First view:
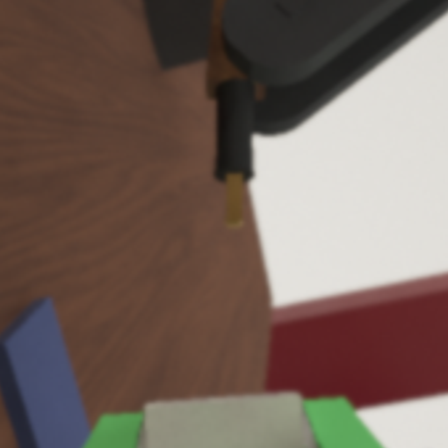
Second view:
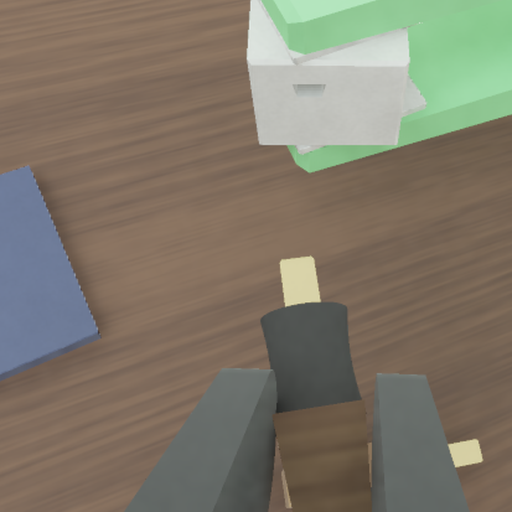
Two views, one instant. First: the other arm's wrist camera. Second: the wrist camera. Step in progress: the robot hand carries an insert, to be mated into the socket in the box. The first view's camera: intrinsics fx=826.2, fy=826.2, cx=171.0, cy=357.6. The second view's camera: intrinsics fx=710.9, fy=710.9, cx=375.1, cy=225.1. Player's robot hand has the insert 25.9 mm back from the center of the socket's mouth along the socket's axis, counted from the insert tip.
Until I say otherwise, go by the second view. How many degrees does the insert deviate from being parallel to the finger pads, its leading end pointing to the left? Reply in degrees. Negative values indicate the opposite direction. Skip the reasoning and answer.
11.6
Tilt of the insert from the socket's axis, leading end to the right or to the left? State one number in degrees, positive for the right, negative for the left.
-7.9
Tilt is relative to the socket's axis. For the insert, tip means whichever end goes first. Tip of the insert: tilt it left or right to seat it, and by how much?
Right by 7.9°
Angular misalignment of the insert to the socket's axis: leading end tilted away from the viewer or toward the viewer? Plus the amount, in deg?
5.5° away
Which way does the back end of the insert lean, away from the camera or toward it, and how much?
Toward the camera, 5.5 degrees.
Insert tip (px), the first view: [233, 225]
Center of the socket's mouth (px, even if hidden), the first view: [249, 404]
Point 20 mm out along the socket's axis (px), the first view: [238, 263]
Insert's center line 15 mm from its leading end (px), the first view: [235, 121]
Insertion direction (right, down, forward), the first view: [0.07, 0.99, -0.15]
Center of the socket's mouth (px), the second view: [309, 90]
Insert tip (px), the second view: [296, 262]
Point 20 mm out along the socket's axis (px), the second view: [307, 218]
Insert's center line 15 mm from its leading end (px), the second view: [313, 380]
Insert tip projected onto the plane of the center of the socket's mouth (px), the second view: [299, 91]
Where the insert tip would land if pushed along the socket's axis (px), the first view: [248, 405]
